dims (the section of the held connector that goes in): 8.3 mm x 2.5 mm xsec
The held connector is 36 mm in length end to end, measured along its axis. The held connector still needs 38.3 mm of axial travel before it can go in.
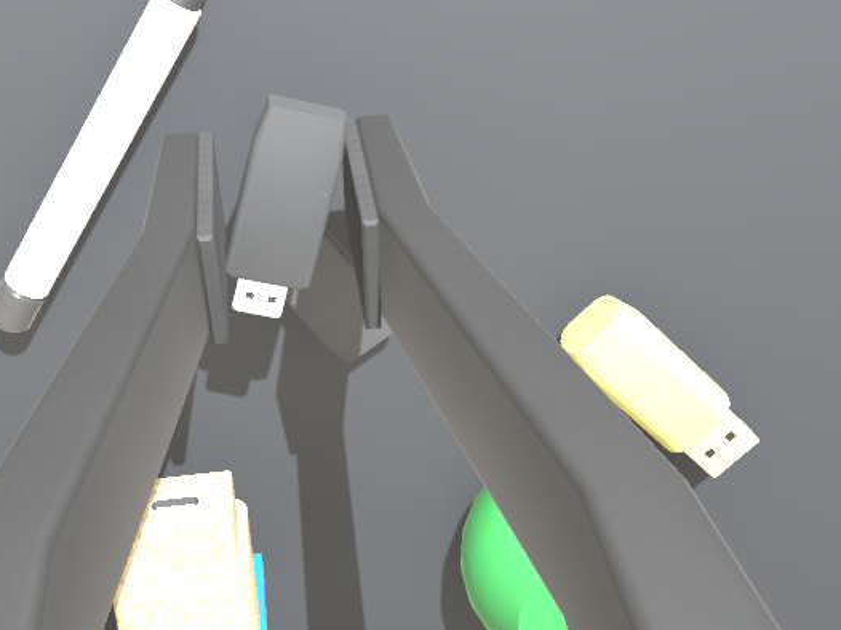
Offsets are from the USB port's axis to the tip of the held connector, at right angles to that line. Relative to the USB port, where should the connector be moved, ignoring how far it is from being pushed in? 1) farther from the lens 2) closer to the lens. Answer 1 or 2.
1
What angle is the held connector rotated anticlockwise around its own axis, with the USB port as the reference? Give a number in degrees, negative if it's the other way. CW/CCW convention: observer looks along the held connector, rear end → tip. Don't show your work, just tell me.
-1
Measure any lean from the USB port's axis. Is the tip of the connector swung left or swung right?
It's swung left.
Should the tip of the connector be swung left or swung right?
It should be swung right.
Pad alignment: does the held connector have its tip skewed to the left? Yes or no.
yes
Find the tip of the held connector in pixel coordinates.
[256, 311]
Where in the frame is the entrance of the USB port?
[174, 503]
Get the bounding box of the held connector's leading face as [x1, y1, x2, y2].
[231, 304, 280, 318]
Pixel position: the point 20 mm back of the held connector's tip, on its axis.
[283, 201]
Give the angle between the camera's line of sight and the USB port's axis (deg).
51
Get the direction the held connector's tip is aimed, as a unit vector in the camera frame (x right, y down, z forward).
[-0.23, 0.93, 0.29]
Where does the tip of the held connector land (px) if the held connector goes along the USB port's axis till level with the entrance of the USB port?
[277, 503]
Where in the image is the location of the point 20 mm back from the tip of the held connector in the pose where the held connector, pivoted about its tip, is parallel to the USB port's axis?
[244, 199]
